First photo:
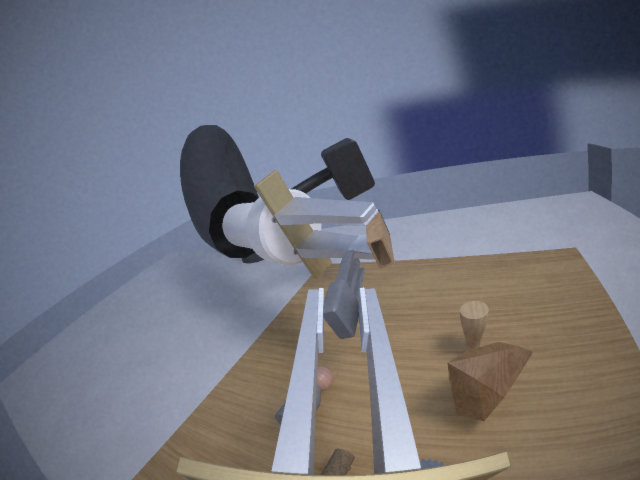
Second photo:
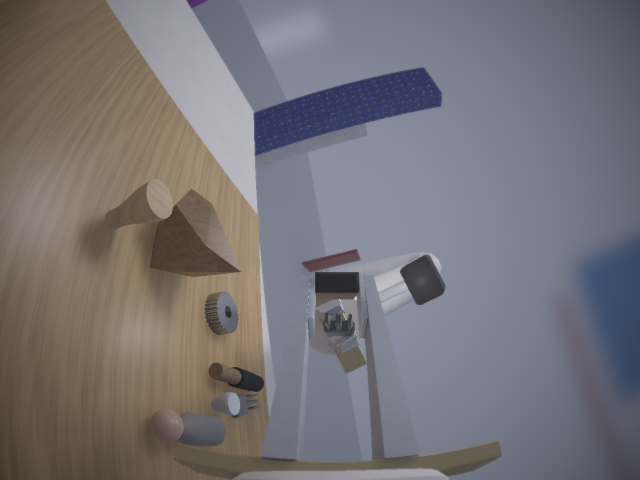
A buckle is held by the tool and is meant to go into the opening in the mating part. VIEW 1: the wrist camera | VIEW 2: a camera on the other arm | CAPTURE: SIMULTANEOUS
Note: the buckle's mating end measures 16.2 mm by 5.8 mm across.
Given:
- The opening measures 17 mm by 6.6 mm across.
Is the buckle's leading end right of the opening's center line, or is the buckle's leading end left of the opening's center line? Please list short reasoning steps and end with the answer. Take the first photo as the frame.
Leading end at [354, 260], opening at [381, 253]
Gap along the axis ≈ 1.0 mm
Pushed straight in, it lands at [354, 259]
Its miss has a component of 26.6 px left
Scale that way ≈ 1.8 px/mm
Offset = 26.6 / 1.8 = 14.8 mm
Answer: left
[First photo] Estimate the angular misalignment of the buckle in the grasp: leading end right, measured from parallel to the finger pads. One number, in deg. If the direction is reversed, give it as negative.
13
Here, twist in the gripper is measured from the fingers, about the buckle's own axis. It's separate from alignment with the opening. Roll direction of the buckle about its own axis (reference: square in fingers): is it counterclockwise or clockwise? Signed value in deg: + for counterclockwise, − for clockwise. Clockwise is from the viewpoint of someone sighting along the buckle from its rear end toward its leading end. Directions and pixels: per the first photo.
29
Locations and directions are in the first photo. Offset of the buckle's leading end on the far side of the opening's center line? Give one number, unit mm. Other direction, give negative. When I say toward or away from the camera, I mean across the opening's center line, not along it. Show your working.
Leading end at [354, 260], opening at [381, 253]
Gap along the axis ≈ 1.0 mm
Pushed straight in, it lands at [354, 259]
Its miss has a component of 5.1 px farther from the camera
Scale that way ≈ 1.45 px/mm
Offset = 5.1 / 1.45 = 3.5 mm
Answer: 3.5
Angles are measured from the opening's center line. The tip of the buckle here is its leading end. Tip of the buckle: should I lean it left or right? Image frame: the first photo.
Left.
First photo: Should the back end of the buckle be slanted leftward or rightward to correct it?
It should be slanted rightward.
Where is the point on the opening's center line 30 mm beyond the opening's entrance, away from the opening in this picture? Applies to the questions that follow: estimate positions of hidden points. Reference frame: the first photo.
[384, 290]
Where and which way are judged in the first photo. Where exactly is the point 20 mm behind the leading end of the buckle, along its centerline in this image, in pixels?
[348, 284]
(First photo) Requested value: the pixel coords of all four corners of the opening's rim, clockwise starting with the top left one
[369, 243], [381, 239], [391, 262], [380, 266]
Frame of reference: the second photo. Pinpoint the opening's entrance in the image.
[335, 291]
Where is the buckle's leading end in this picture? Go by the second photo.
[338, 318]
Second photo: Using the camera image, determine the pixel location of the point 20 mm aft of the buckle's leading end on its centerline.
[339, 324]
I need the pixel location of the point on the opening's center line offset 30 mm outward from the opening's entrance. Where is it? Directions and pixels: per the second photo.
[334, 297]
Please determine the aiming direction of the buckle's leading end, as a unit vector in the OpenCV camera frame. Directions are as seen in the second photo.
[-0.08, -0.43, -0.90]
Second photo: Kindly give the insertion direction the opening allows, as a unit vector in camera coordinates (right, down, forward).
[-0.03, -0.30, -0.95]
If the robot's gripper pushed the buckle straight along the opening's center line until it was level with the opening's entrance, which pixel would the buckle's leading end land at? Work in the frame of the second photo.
[338, 318]
